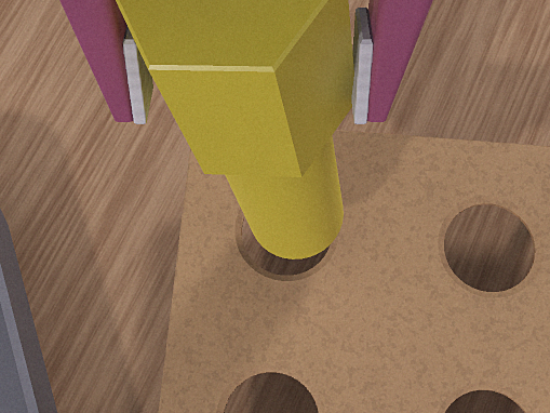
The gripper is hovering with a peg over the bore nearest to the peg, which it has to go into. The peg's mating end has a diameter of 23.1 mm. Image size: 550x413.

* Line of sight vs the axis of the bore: 15°
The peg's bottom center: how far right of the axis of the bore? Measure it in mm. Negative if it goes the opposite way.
2.4
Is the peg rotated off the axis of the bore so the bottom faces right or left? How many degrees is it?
Right, 7°
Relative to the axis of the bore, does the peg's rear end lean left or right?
Left
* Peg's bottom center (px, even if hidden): (296, 216)
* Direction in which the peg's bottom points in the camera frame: [0.12, 0.34, 0.93]
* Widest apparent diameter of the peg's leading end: 79 px
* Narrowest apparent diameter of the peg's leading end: 74 px
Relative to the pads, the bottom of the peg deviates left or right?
Right
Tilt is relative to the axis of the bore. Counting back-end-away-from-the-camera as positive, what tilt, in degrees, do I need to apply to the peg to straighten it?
-3 degrees
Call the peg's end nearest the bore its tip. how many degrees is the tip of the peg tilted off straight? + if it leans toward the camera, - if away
+3°
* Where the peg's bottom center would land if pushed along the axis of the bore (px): (296, 229)
